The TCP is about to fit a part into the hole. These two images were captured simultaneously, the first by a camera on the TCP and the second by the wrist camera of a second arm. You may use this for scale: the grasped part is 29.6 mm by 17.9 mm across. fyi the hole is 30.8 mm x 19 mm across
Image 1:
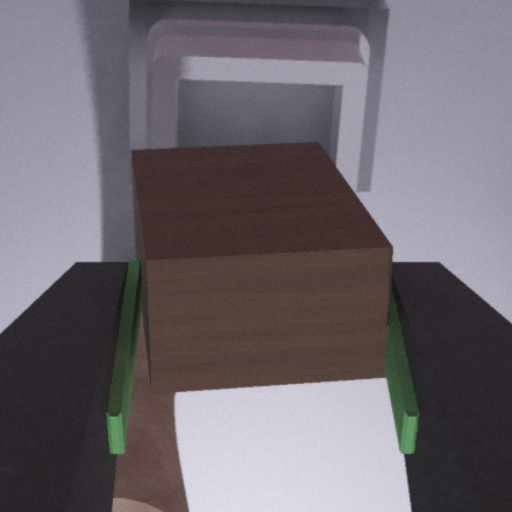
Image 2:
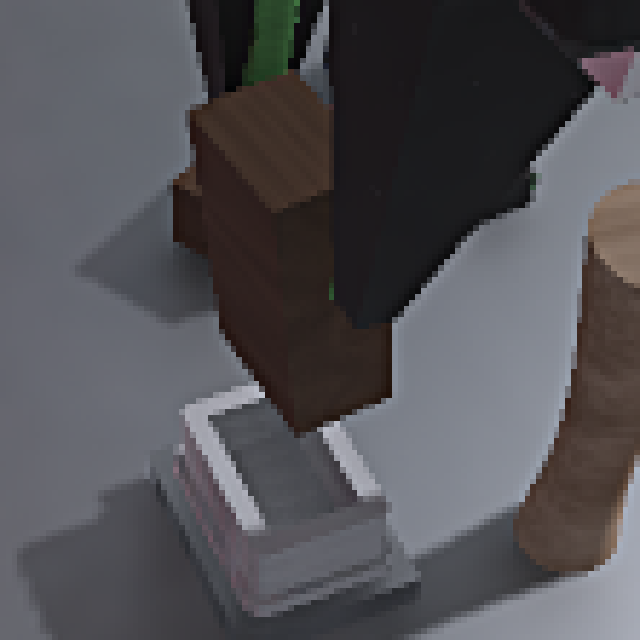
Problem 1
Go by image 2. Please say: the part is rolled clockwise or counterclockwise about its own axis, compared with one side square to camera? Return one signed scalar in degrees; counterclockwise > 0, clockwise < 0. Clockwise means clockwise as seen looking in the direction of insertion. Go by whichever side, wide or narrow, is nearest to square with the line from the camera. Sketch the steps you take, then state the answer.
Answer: Across its tip, its midline runs from (257, 383) to (350, 344)
Square to the camera, that would run from (252, 369) to (356, 358)
So it's rolled about 23° counterclockwise
Answer: 23
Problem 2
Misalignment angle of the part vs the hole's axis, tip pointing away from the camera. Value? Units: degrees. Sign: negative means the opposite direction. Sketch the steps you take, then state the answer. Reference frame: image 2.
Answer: If it were straight, the part would be seen about 43° from end-on
It's seen about 47° from end-on
Its tail end leans 47 - 43 = 4° farther from the camera, so its tip points closer to the camera
Answer: -4
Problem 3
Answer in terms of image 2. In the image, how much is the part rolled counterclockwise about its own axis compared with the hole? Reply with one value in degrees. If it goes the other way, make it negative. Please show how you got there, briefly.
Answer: Across its tip, its midline runs from (257, 383) to (350, 344)
Matched to the hole, that would run from (256, 382) to (351, 345)
So it's rolled about 2° counterclockwise
Answer: 2
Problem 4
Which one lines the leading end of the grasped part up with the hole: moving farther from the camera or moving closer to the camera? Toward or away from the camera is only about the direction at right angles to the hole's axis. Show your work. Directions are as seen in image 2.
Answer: Image 2: tip at (304, 363), hole at (283, 458)
Image 1: tip at (226, 199), hole at (257, 130)
Let g be the gap along the axis, d the offset away from image 2's camera, and s the offset to the right in image 2
s ≈ 2.5 mm
In image 2 it looks 16.2 mm out along the axis: 0.62 g + 0.78 d - 0.01 s = 16.2
In image 1 it looks -5.7 mm across the axis (right is positive): 0.82 d - 0.57 s = -5.7
Solving: g = 32.7 mm, d = -5.2 mm
Answer: Farther
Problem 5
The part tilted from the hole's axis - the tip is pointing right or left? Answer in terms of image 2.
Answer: Right
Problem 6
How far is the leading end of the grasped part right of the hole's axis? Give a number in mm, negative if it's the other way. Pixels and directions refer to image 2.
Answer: 2.5
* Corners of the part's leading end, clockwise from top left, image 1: (131, 149), (318, 141), (315, 246), (135, 256)
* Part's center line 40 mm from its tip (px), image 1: (265, 305)
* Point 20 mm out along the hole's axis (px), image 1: (260, 171)
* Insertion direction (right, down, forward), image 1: [0.00, -0.44, 0.90]
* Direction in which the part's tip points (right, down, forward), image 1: [-0.13, -0.37, 0.92]
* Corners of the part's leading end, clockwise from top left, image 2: (220, 333), (311, 296), (393, 396), (296, 437)
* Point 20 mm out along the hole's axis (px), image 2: (287, 389)
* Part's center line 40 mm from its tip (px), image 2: (285, 164)
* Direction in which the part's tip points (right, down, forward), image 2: [0.13, 0.60, 0.79]
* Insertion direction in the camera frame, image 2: [0.01, 0.54, 0.84]
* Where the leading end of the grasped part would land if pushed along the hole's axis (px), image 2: (294, 480)
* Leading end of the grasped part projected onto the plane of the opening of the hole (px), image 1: (226, 128)
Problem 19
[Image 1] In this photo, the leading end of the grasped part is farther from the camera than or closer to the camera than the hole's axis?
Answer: Closer
